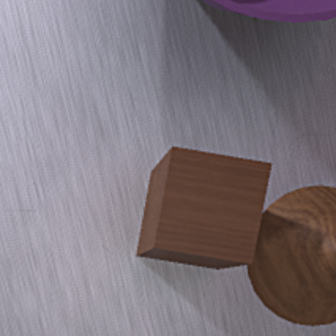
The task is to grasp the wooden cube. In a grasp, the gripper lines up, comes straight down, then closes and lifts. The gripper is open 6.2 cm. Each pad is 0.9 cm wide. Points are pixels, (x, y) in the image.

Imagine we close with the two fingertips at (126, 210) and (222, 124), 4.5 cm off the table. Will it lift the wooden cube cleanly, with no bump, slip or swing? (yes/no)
no
